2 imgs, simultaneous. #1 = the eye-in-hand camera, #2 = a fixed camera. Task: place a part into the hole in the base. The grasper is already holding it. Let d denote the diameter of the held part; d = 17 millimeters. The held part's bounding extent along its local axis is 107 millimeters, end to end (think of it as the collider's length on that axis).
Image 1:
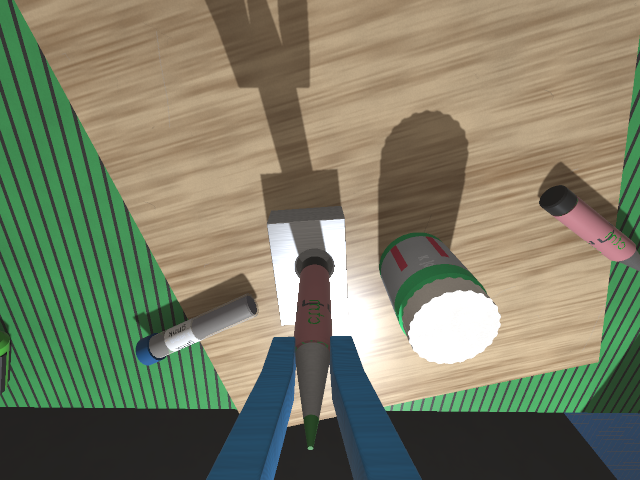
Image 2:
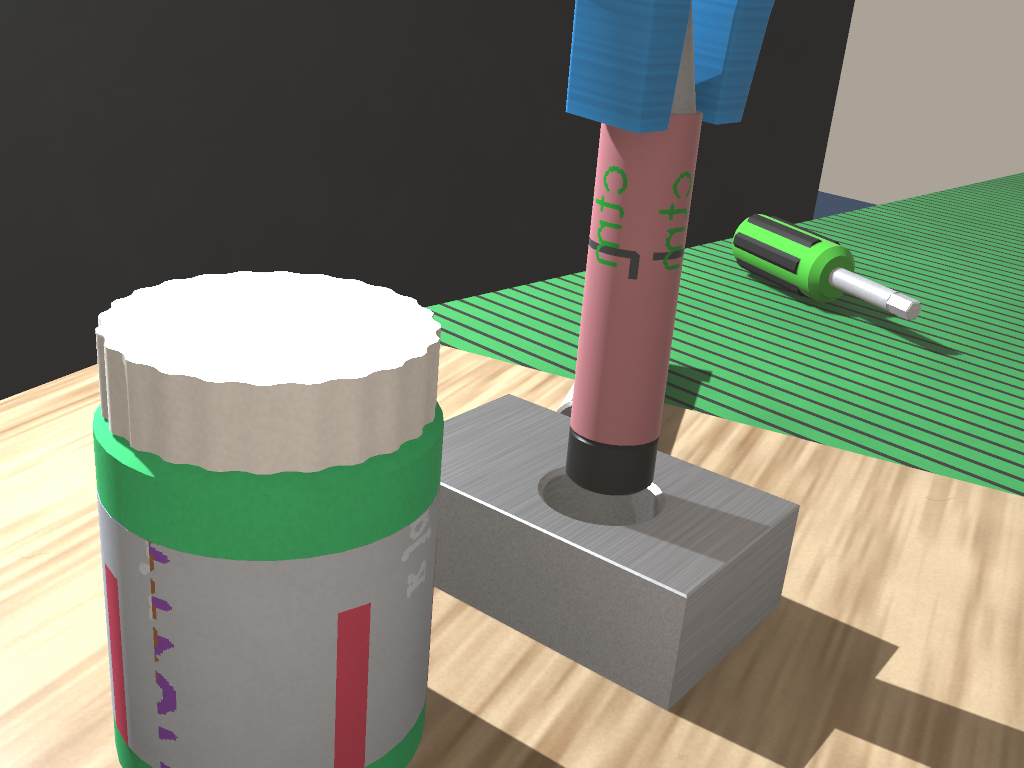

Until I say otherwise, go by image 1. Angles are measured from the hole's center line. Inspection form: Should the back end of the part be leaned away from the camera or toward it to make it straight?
The back end should be leaned 2° toward the camera.
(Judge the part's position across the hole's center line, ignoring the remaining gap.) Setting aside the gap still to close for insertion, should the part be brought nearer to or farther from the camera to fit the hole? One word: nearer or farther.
farther
